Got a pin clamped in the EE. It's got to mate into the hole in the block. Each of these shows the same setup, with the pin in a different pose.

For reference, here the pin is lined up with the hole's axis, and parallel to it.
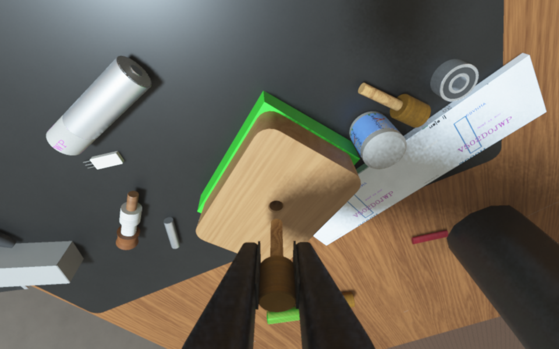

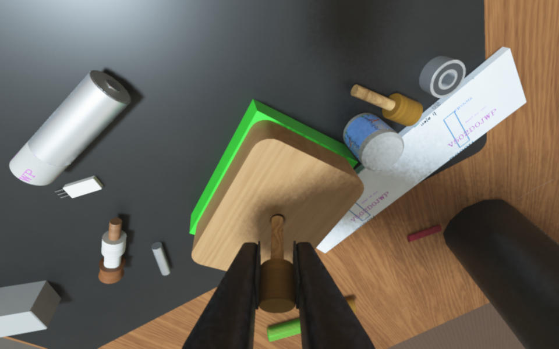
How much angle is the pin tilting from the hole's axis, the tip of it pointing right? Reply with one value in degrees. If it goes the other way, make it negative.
8.7
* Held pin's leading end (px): (277, 219)
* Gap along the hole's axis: 2.0 mm

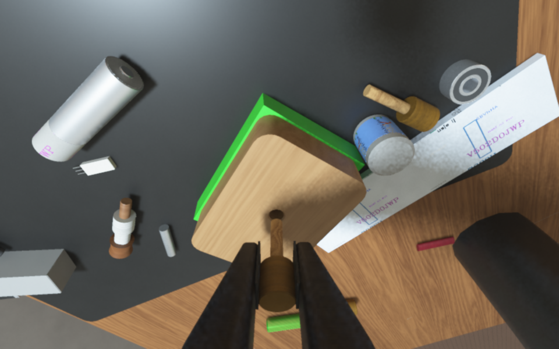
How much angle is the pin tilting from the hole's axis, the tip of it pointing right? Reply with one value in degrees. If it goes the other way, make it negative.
0.0
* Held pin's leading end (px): (276, 223)
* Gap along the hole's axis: 4.0 mm

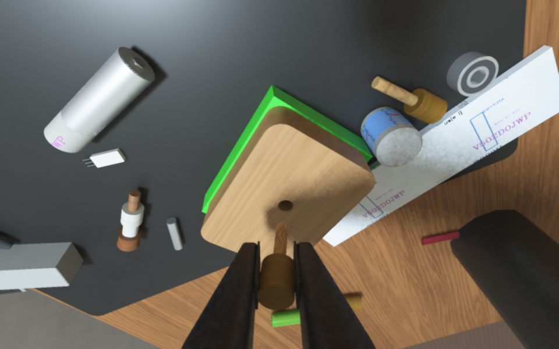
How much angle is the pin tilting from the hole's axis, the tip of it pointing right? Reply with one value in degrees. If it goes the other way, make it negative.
4.6
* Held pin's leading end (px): (282, 226)
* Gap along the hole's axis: 8.5 mm

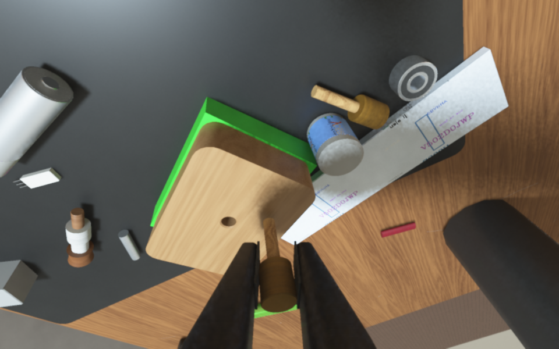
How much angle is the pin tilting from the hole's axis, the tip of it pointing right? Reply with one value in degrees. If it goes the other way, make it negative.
-2.4
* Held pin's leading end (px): (268, 221)
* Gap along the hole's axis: 3.0 mm

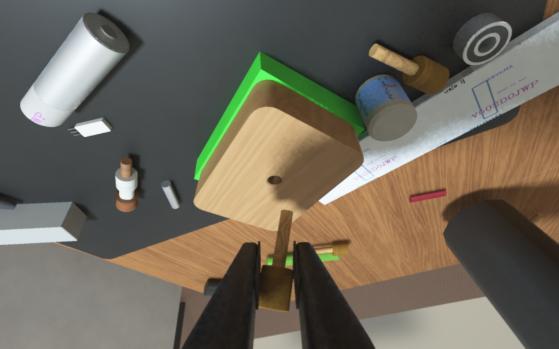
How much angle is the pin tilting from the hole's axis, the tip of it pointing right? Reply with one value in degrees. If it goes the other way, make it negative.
10.3
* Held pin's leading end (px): (287, 211)
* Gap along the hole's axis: 23.0 mm

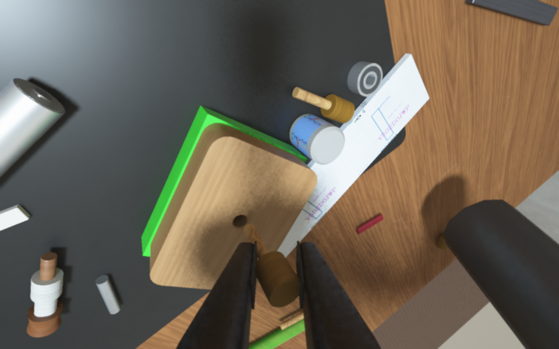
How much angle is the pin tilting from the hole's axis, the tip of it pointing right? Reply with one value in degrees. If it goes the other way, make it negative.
-2.8
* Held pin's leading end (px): (248, 228)
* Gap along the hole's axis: 4.5 mm

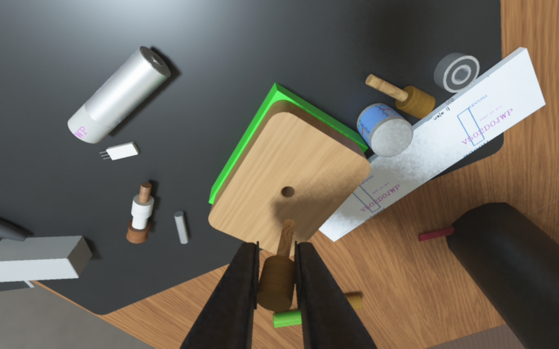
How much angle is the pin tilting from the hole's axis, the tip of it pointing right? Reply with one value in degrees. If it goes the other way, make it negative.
11.5
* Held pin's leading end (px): (289, 223)
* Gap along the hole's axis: 23.0 mm
